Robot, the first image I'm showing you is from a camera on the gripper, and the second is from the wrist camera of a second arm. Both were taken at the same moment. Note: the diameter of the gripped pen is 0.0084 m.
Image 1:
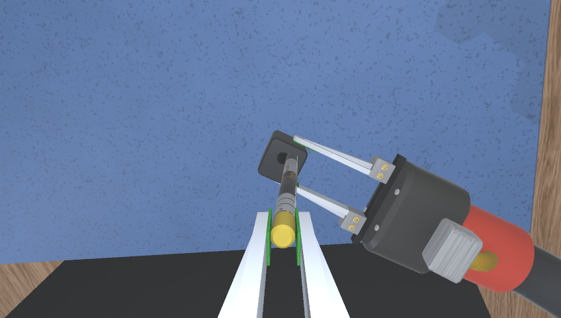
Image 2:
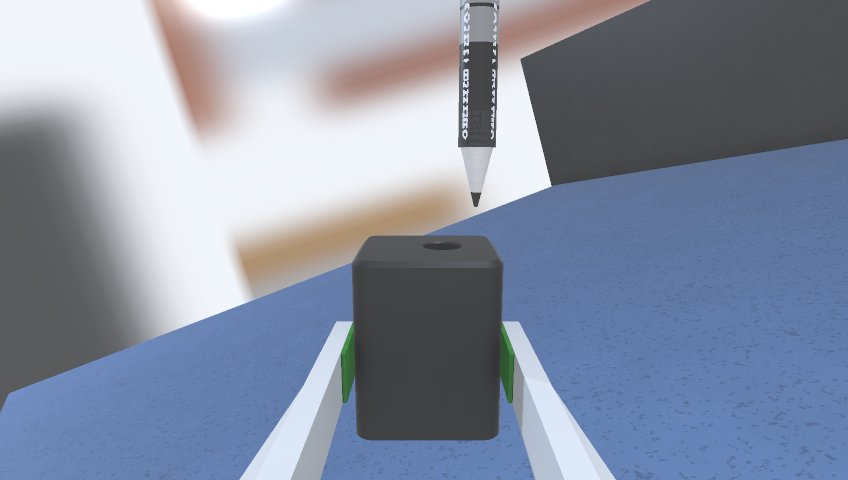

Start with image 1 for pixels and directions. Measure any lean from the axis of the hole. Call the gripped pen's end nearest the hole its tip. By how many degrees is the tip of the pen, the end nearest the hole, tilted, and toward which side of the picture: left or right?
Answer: 2° to the right
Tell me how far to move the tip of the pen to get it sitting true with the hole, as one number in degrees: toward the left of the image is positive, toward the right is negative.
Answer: 2°
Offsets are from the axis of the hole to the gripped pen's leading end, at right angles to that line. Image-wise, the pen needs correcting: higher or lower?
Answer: Lower
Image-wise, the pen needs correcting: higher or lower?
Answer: Lower
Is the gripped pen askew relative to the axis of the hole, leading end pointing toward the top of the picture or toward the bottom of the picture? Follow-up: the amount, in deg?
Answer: down, 1°
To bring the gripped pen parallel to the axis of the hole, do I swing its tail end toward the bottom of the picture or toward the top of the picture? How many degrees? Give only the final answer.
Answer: down, 1°
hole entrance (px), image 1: (283, 158)
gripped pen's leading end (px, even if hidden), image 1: (292, 154)
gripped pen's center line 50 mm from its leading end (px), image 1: (290, 169)
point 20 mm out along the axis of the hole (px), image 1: (282, 164)
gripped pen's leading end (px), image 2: (475, 206)
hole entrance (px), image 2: (442, 245)
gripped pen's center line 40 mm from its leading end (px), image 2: (479, 20)
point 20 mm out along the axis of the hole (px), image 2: (442, 160)
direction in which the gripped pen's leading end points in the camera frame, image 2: [-0.01, 0.99, 0.15]
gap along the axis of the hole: 9.9 mm
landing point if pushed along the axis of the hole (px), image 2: (474, 249)
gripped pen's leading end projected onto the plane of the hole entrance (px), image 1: (292, 152)
